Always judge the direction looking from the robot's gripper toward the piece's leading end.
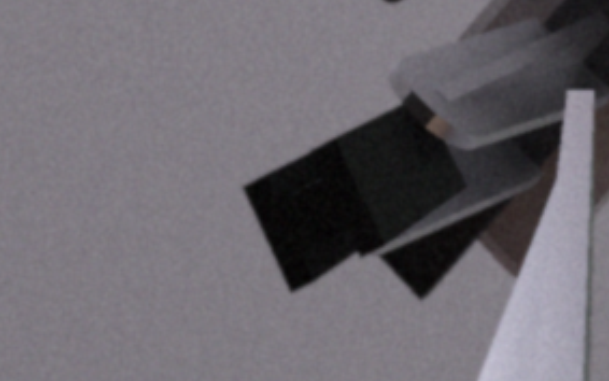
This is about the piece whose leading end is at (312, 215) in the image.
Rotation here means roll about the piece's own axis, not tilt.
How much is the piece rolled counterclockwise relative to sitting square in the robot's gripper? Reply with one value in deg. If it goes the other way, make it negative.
20.9
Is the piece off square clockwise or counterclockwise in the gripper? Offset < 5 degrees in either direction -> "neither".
Counterclockwise
